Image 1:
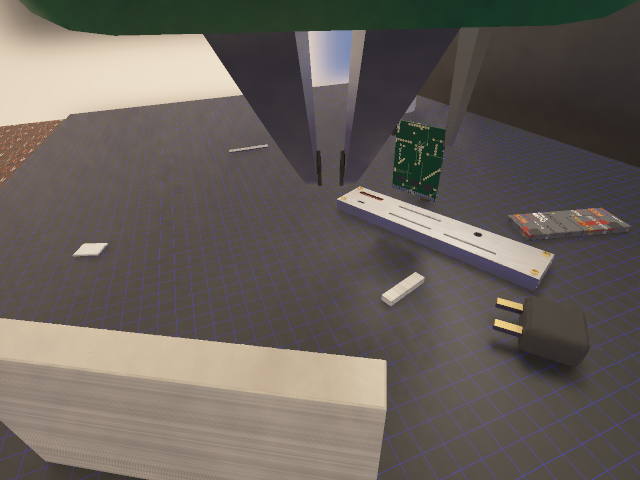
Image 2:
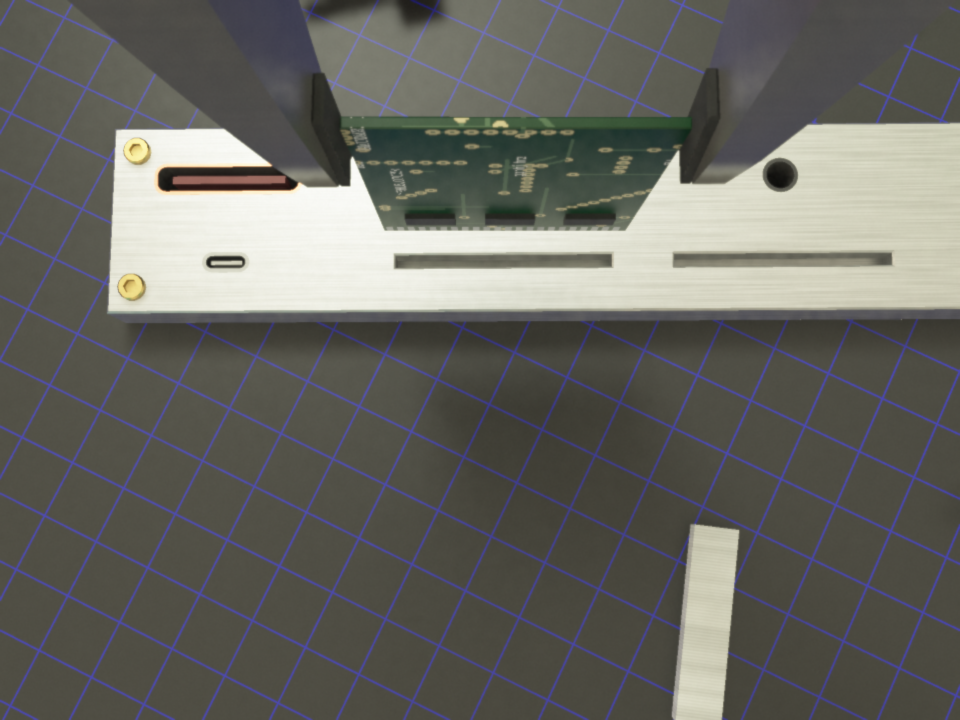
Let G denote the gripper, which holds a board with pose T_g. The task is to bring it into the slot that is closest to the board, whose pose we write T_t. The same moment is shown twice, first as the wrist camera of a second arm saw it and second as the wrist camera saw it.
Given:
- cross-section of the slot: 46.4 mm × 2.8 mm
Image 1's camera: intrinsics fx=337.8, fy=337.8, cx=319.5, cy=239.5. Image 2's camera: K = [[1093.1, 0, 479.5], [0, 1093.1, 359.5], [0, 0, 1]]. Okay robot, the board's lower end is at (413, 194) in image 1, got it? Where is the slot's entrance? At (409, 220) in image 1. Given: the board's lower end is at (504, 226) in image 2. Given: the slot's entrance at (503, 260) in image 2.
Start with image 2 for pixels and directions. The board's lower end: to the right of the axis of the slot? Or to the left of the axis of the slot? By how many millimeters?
0 mm

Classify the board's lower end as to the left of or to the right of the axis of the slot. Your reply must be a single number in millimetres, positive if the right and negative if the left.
0

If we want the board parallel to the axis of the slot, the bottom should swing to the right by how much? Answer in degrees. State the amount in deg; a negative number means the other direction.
1

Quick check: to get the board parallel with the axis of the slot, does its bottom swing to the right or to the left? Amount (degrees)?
1 degree right

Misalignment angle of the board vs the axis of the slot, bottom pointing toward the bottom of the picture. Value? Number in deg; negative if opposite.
-3

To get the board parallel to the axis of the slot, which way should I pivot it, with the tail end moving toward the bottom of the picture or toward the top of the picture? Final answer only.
Up
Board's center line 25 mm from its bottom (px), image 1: (416, 169)
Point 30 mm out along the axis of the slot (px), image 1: (413, 193)
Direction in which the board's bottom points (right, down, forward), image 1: [0.06, 0.79, 0.61]
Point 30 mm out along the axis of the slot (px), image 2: (504, 224)
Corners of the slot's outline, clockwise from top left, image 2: (395, 254), (611, 253), (612, 266), (395, 267)
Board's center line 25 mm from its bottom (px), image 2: (508, 195)
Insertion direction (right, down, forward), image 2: [0.02, 0.13, 0.99]
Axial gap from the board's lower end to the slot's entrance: 29 mm
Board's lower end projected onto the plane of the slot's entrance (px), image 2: (504, 261)
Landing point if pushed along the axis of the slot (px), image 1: (409, 220)
